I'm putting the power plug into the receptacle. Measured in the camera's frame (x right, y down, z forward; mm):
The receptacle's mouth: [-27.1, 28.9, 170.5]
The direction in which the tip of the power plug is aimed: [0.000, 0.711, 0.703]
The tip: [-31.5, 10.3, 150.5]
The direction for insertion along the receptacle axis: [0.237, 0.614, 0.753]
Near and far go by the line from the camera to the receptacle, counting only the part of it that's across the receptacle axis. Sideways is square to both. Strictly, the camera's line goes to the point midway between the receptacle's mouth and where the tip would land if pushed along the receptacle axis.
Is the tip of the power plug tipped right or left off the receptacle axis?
Left
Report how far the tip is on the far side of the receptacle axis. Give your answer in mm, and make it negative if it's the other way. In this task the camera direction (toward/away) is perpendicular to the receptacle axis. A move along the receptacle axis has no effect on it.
+0.2
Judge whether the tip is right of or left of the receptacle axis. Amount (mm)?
Right, 2.7 mm
